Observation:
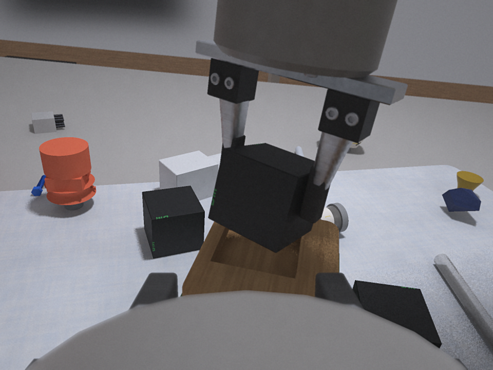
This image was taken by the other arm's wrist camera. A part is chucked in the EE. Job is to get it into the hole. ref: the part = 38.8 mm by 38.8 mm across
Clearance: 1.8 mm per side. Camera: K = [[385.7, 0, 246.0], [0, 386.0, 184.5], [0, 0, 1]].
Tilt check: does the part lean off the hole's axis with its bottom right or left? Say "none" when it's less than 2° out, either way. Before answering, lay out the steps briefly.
Bottom at (261, 225)
30 mm back along its center line: (276, 169)
If it were straight, that would be at (267, 172)
The difference has a component of 8.2 px right
At about 2.13 px/mm, that's 8.2 / 2.13 = 3.8 mm
Its top leans asin(3.8 / 30) = 7° that way, so its bottom points left
=> left

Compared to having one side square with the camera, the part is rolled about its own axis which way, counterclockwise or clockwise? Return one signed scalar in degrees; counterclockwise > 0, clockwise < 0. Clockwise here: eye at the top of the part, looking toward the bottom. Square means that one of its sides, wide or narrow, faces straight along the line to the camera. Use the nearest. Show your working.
Across its bottom, its midline runs from (231, 210) to (294, 241)
Square to the camera, that would run from (225, 215) to (297, 235)
So it's rolled about 25° clockwise
=> -25

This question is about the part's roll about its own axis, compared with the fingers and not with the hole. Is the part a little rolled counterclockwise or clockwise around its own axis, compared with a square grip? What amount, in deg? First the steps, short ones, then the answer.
Across its bottom, its midline runs from (231, 210) to (294, 241)
Square in the fingers, that would run from (231, 210) to (294, 241)
So it's rolled about 0°
=> 0°

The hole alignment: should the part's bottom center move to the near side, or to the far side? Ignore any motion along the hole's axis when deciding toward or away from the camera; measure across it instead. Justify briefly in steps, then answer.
Bottom at (261, 225), hole at (259, 243)
Gap along the axis ≈ 14.9 mm
Pushed straight in, it lands at (258, 248)
Its miss has a component of 5.3 px to the near side
Scale that way ≈ 1.2 px/mm
Offset = 5.3 / 1.2 = 4.4 mm
=> far side

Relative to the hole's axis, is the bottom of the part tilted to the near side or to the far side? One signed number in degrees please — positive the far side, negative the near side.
-12

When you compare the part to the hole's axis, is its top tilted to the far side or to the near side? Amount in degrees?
far side, 12°

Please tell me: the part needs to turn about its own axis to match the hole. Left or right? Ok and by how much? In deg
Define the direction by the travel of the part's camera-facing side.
right, 23°

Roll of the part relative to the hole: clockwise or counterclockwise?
clockwise
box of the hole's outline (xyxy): [210, 214, 302, 278]
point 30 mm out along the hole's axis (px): (265, 195)
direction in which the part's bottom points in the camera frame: [-0.23, 0.92, 0.31]
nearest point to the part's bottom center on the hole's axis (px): (262, 220)
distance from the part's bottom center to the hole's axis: 4.5 mm
